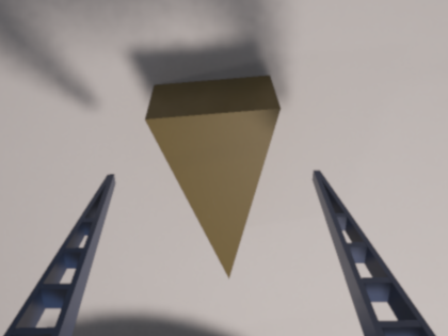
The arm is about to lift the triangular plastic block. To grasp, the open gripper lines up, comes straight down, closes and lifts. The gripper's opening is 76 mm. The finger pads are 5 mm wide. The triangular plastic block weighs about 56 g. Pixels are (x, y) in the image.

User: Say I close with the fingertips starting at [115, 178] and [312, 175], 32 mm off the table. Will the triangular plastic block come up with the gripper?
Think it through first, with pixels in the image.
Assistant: Way in: clear.
Between the pads: nothing. They close 2 mm short of it.
Answer: No
